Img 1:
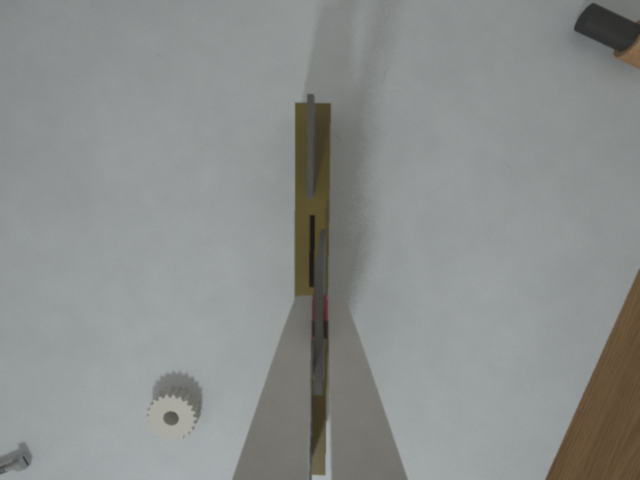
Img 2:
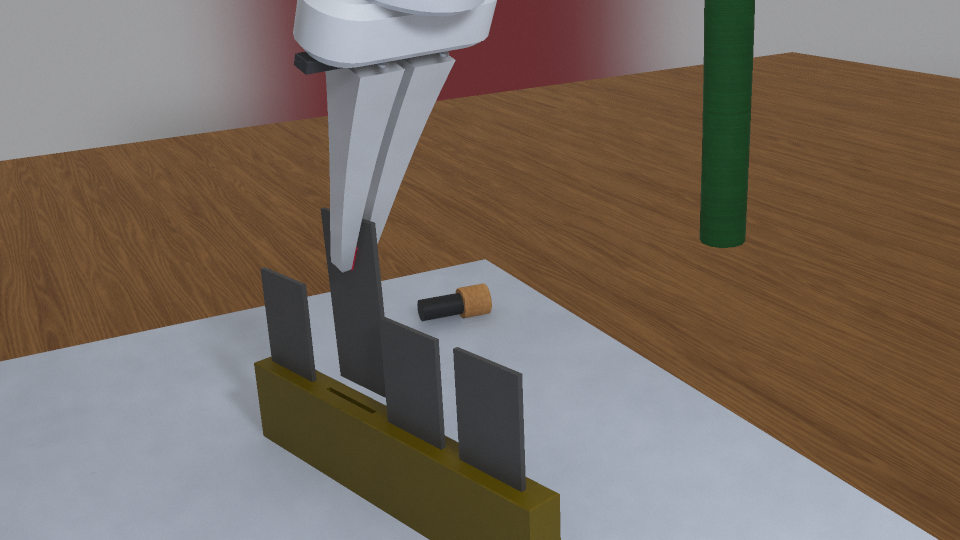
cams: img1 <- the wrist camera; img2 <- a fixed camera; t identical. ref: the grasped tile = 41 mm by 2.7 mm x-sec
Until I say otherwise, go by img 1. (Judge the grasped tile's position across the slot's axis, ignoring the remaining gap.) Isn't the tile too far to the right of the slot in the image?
Yes
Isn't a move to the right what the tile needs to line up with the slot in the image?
No
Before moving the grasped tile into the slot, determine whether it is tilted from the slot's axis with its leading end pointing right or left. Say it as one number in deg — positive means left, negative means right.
-1
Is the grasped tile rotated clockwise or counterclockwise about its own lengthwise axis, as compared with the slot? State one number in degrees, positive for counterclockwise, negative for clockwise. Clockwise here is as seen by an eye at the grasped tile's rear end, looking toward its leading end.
1
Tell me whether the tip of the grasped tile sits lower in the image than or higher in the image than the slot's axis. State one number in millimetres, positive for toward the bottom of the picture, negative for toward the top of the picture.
6
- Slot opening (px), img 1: [311, 251]
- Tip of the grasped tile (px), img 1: [323, 266]
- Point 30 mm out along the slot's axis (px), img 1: [310, 263]
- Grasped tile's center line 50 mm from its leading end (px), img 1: [321, 293]
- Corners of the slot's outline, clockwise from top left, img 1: [309, 215], [315, 215], [314, 287], [308, 287]
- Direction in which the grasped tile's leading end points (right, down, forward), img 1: [0.02, -0.17, 0.99]
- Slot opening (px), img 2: [350, 400]
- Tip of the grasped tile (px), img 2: [366, 386]
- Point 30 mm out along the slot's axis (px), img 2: [345, 348]
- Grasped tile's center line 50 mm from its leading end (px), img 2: [356, 299]
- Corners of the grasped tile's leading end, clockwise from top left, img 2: [340, 376], [344, 374], [392, 397], [388, 399]
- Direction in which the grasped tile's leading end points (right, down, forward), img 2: [0.06, 0.93, 0.36]
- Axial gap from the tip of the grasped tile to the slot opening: 8 mm
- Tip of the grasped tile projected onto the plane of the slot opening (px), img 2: [367, 399]
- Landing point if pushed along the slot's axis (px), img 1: [323, 263]
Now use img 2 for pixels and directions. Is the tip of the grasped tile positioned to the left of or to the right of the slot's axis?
Right
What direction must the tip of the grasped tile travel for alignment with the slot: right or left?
Left
